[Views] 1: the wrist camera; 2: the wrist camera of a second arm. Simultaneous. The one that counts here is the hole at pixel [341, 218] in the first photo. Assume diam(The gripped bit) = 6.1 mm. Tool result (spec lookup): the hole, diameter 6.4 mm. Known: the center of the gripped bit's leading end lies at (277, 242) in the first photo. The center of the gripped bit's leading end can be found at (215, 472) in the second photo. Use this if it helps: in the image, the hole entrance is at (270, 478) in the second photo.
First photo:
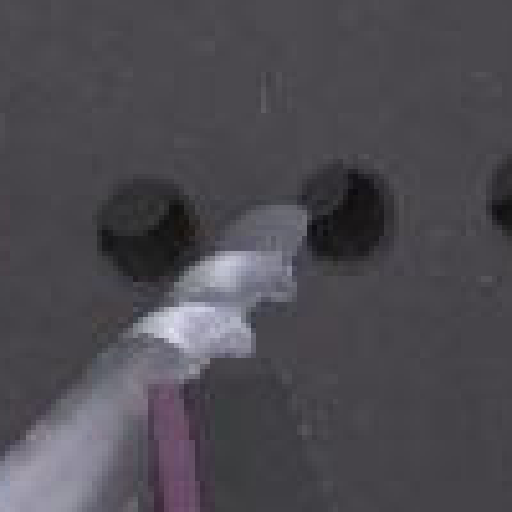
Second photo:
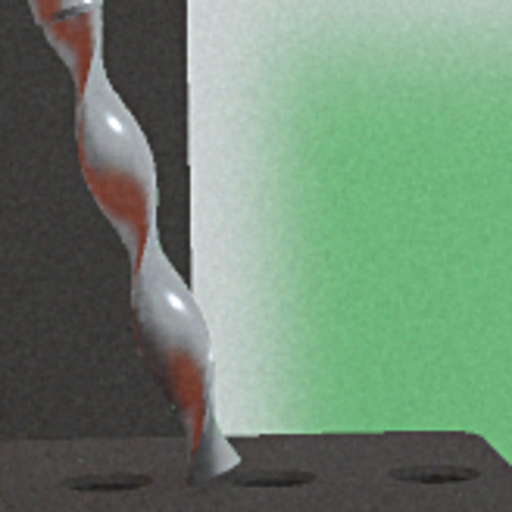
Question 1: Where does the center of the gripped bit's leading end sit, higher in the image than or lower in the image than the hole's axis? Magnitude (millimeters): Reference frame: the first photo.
1.4 mm lower

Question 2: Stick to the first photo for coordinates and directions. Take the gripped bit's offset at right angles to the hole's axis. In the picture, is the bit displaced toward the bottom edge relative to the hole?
Yes

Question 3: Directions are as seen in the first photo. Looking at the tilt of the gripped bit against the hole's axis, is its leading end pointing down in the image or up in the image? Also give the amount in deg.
1 degree up

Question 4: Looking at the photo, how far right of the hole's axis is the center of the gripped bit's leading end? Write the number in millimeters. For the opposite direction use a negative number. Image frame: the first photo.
-4.5

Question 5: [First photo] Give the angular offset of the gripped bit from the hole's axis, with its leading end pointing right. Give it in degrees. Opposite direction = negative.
+17
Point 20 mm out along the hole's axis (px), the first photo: (388, 277)
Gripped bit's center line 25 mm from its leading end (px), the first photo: (204, 327)
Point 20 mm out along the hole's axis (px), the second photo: (264, 234)
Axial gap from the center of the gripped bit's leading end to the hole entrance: 0.8 mm
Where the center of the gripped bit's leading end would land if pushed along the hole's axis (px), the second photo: (215, 482)
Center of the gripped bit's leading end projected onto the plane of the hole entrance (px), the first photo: (276, 240)

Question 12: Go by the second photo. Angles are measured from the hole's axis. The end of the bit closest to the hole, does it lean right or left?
It leans right.

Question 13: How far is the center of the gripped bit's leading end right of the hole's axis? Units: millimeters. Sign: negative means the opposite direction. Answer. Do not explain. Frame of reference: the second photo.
-4.6

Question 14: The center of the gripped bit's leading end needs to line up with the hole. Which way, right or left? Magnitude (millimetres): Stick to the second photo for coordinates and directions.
4.6 mm right

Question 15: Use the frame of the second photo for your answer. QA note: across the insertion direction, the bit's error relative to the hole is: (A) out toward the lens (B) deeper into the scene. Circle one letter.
A

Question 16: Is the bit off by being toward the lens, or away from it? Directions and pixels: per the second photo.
Toward the lens, 1.1 mm.
